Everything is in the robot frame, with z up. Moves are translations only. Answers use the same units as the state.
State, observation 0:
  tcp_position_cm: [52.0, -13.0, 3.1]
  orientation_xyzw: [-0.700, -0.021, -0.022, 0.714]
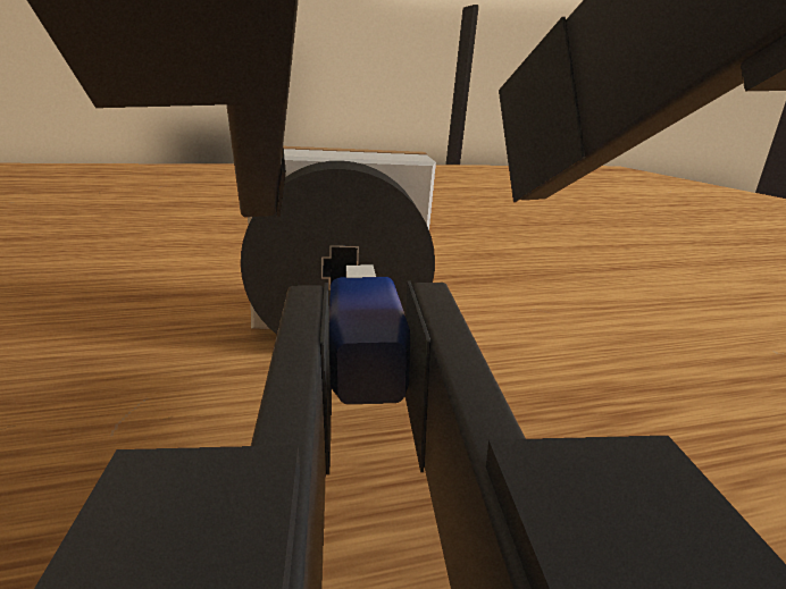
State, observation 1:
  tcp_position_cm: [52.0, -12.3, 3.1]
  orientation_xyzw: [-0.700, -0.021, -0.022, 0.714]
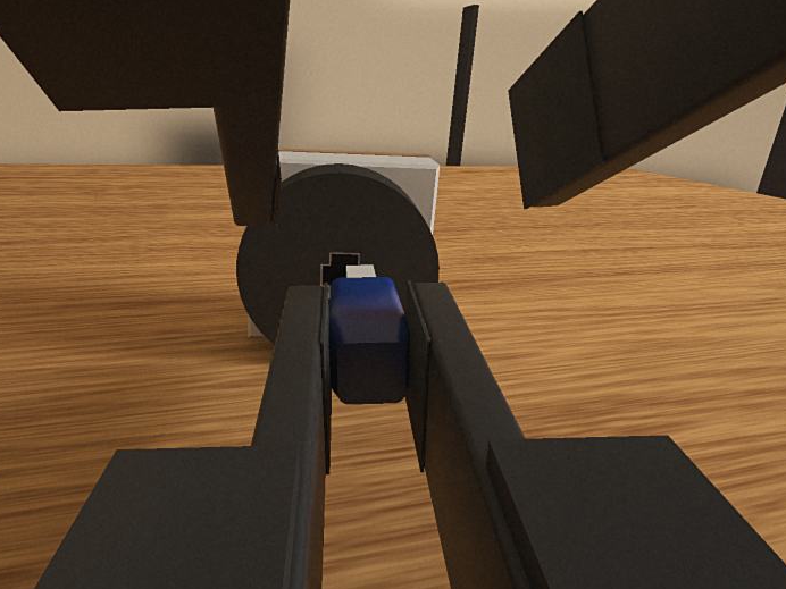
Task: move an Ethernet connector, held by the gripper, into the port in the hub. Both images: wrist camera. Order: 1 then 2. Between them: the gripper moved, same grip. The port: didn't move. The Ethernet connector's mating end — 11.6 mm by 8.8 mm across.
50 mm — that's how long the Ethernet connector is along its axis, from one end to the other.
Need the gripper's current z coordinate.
3.1 cm

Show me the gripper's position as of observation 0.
[52.0, -13.0, 3.1]

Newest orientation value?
[-0.700, -0.021, -0.022, 0.714]

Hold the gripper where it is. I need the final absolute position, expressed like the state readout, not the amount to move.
[52.0, -12.3, 3.1]
